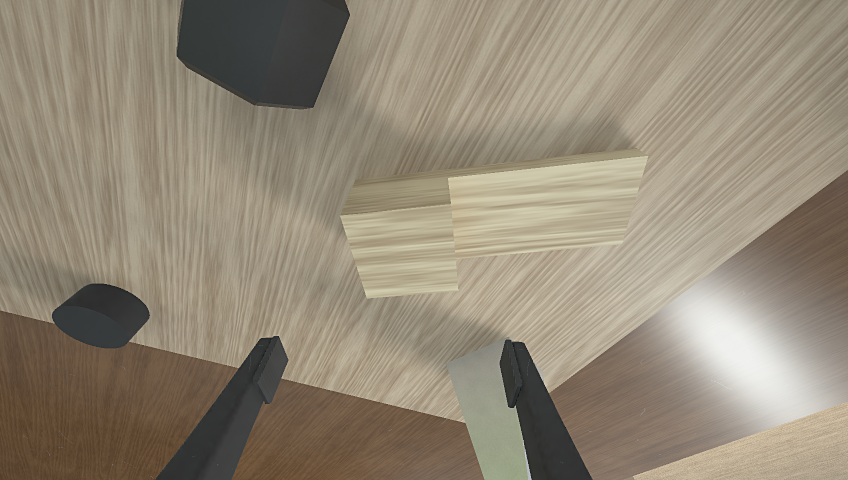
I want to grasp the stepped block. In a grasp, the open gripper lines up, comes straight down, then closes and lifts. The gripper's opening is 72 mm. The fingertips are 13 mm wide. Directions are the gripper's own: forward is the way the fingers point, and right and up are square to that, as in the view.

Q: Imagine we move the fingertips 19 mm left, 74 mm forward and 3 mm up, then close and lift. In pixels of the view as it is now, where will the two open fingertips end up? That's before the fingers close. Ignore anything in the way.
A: (298, 220) and (437, 222)

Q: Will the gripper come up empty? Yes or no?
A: Yes

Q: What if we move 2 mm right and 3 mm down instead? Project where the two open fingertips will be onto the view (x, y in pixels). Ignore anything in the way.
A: (293, 354) and (507, 357)

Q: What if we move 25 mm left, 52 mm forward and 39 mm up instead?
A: (245, 170) and (428, 173)

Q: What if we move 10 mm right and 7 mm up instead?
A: (310, 335) and (536, 339)

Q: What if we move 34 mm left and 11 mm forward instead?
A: (200, 319) and (400, 322)

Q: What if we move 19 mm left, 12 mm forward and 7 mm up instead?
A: (238, 305) and (443, 308)

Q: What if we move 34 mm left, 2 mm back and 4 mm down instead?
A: (182, 359) and (398, 363)

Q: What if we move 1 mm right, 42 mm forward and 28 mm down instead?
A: (331, 308) and (478, 311)

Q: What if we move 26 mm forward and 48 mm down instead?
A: (328, 362) and (476, 364)
